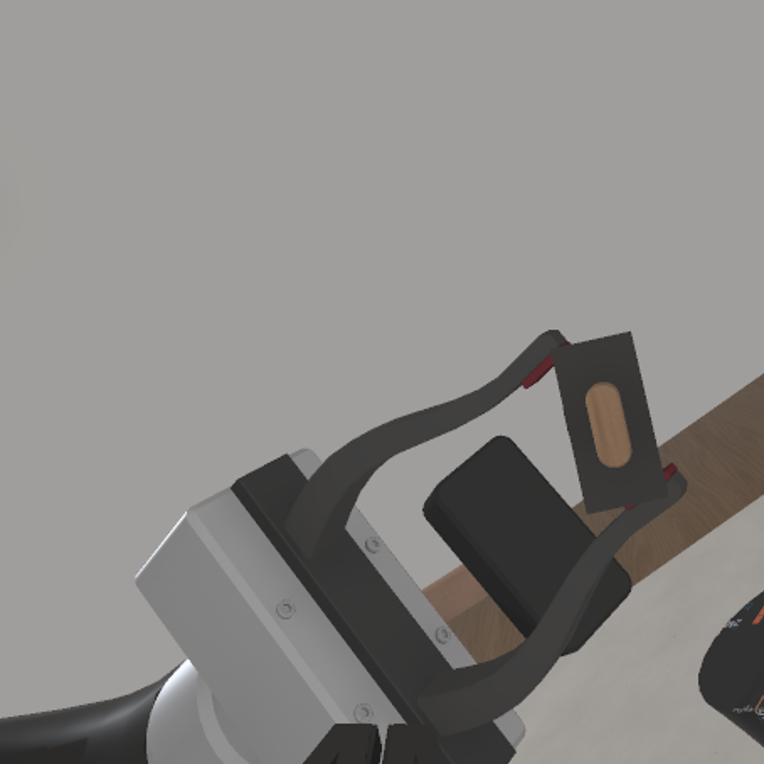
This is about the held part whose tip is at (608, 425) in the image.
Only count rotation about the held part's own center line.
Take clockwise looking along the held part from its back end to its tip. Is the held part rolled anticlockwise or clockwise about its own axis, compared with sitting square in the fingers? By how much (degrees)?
28° anticlockwise
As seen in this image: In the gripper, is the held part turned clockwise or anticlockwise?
Clockwise
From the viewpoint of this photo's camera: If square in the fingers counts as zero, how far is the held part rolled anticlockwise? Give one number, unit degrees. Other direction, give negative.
-28
